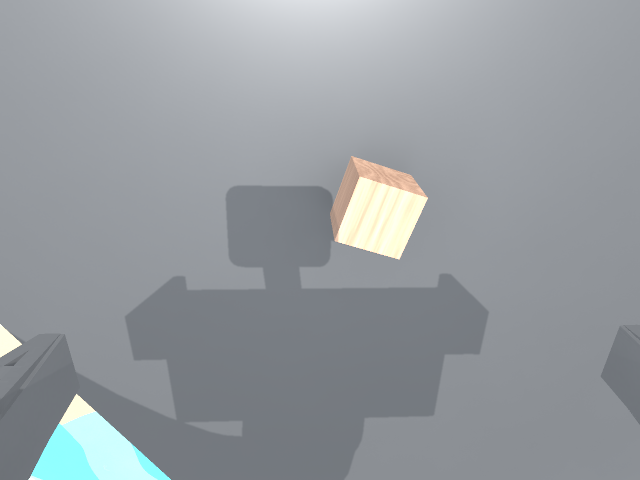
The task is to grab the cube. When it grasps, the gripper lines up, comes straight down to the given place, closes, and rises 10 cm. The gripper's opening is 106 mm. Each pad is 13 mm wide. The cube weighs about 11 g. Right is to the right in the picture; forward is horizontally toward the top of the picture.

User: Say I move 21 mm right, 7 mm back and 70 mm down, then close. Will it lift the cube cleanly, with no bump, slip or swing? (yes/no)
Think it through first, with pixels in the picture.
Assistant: Open fingertips: (233, 234) and (537, 233)
Their height above the table: 36 mm
Way in: clear.
Between the pads: nothing. They close 10 mm short of it.
Answer: no

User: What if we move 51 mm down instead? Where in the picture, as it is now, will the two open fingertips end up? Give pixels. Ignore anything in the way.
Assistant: (150, 242) and (505, 240)

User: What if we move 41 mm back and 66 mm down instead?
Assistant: (181, 325) and (468, 321)

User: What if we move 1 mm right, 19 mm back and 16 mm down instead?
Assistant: (128, 375) and (553, 367)

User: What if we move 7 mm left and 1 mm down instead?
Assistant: (38, 359) and (575, 350)
